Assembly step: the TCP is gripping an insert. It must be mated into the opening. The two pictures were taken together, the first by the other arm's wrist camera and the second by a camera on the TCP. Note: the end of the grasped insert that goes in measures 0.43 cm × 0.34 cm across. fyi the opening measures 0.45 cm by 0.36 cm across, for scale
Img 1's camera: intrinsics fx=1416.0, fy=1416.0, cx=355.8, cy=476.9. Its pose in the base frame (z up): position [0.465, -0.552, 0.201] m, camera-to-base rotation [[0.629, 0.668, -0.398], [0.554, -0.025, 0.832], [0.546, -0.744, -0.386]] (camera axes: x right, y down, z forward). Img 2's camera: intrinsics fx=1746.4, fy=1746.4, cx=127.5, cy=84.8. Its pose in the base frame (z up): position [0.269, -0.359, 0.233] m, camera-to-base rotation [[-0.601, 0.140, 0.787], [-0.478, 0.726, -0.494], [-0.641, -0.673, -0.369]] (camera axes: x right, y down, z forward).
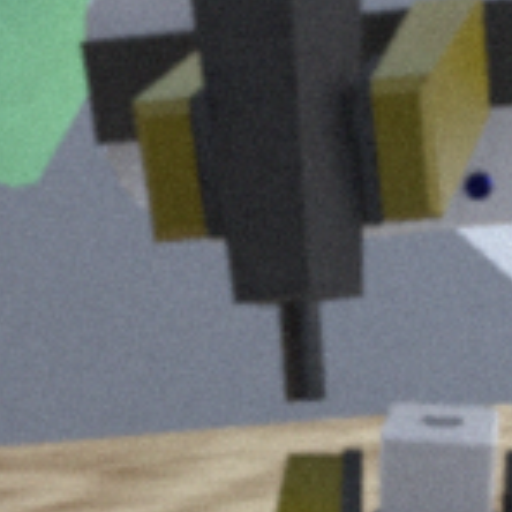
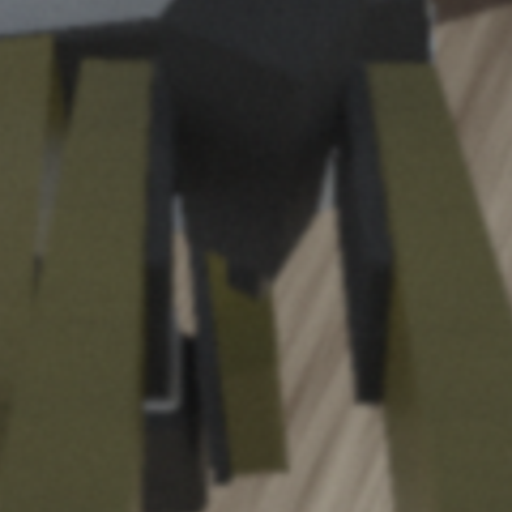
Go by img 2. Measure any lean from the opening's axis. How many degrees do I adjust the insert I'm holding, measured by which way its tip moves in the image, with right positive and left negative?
5°
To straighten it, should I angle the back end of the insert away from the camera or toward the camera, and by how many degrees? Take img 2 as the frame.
Away from the camera, 17 degrees
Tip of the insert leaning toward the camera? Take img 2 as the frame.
No
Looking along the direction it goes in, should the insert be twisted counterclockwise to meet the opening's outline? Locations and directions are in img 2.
Yes.
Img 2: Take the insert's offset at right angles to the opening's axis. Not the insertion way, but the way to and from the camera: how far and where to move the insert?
3.3 mm farther from the camera
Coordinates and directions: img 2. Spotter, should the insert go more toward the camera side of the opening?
No
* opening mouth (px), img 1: (441, 420)
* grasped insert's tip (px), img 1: (306, 401)
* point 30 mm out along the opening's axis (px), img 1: (455, 112)
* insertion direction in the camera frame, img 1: [-0.02, 0.94, 0.34]
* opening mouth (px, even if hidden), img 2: (110, 290)
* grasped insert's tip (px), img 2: (247, 284)
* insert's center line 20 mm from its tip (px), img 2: (255, 165)
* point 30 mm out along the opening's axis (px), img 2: (62, 41)
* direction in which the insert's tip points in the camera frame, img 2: [0.02, 0.62, 0.78]
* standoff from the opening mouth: 0.8 mm
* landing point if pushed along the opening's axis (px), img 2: (248, 290)
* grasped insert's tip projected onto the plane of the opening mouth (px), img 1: (305, 408)
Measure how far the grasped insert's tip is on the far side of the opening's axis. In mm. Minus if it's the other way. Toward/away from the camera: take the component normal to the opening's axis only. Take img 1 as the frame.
+2.6
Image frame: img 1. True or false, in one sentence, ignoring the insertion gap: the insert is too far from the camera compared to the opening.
True, it is too far from the camera.
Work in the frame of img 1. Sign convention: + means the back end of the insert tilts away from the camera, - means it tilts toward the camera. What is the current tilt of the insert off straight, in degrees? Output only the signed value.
+17
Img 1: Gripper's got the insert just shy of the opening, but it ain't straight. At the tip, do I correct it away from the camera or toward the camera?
Away
